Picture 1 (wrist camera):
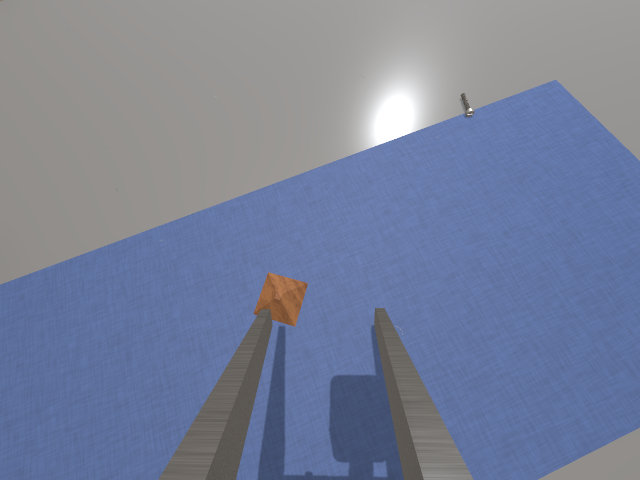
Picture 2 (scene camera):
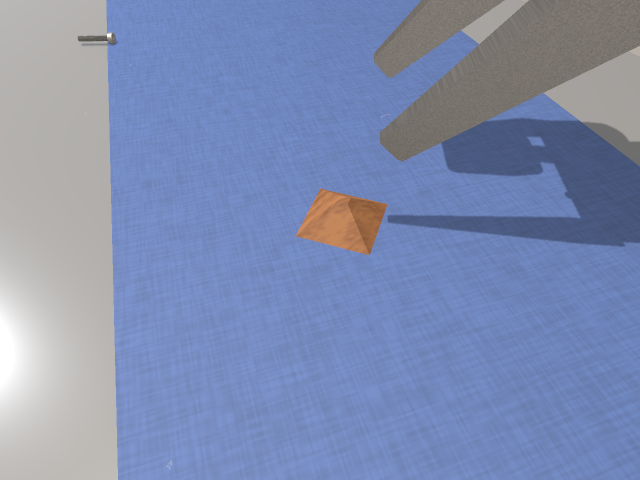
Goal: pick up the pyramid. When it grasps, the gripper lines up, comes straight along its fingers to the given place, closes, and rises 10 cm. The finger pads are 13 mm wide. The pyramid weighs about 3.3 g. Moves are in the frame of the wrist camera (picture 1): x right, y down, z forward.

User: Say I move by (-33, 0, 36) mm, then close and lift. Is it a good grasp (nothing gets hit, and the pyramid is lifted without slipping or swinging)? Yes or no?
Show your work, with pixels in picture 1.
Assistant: Open fingertips: (236, 302) and (320, 300)
Their height above the table: 8 mm
Way in: clear.
The fingers overlap it by 4 mm from their tips.
They meet a corner or a slope.
That's too steep for friction to hold.
Answer: No

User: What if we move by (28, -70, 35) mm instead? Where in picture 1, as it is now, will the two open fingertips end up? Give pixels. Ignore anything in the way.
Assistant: (317, 209) and (402, 206)

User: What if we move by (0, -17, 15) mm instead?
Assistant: (276, 285) and (370, 283)

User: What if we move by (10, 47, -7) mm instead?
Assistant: (285, 399) and (393, 400)

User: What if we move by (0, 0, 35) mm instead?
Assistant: (280, 302) and (364, 301)

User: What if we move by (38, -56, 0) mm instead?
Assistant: (332, 225) and (436, 222)

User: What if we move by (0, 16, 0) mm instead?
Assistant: (271, 342) and (374, 341)

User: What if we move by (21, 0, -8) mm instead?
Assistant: (305, 320) and (414, 319)
